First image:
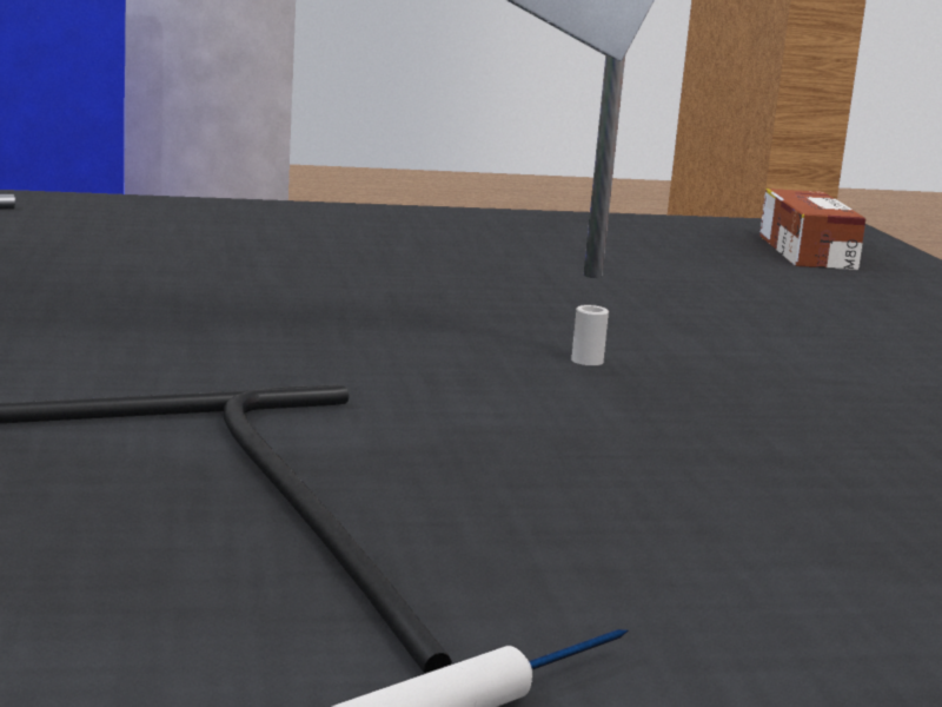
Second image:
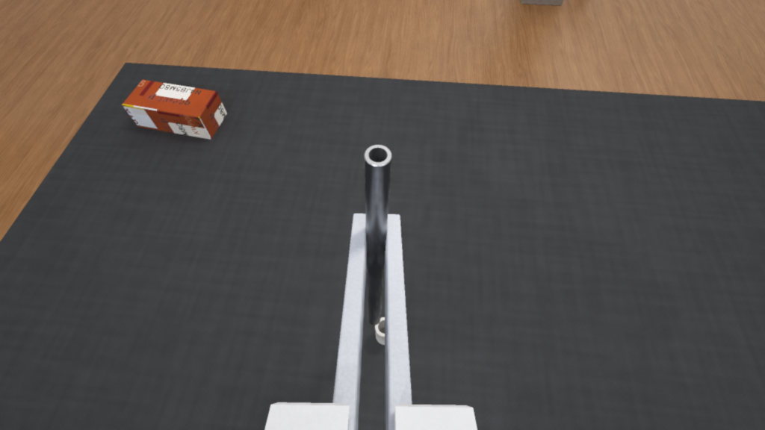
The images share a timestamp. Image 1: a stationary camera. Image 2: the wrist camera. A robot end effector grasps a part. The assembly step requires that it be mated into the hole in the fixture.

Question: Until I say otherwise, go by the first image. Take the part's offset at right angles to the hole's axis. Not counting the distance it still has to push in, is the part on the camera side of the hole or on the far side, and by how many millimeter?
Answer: On the far side, 5.7 mm.
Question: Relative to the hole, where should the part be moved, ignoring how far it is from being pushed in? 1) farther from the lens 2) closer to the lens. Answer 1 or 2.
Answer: 2
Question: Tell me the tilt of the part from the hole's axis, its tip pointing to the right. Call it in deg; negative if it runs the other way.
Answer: 0
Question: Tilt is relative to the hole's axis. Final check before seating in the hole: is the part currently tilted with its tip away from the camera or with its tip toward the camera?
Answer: It is tilted with its tip 2° away from the camera.
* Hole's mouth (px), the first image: [592, 309]
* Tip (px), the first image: [592, 275]
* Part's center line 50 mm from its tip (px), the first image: [607, 134]
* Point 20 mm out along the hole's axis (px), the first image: [598, 253]
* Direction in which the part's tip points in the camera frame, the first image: [-0.07, 0.95, 0.32]
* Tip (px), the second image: [374, 319]
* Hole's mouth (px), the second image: [384, 326]
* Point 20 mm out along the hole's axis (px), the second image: [384, 316]
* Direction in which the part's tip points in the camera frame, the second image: [-0.02, 0.51, 0.86]
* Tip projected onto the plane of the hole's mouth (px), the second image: [374, 324]
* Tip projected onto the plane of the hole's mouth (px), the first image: [590, 305]
